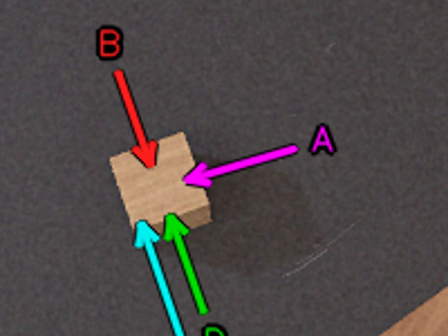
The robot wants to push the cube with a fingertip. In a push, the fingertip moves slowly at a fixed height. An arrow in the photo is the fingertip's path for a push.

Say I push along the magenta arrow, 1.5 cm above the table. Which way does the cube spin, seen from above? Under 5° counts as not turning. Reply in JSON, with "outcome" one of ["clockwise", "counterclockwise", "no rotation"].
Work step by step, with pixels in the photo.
The push goes from (294, 148) to (188, 179).
In the photo, it goes mostly left.
The center of mass is at (161, 190).
The push's line passes through the center of mass.
Pushing left, through the center of mass, slides it with almost no turn.
Answer: {"outcome": "no rotation"}
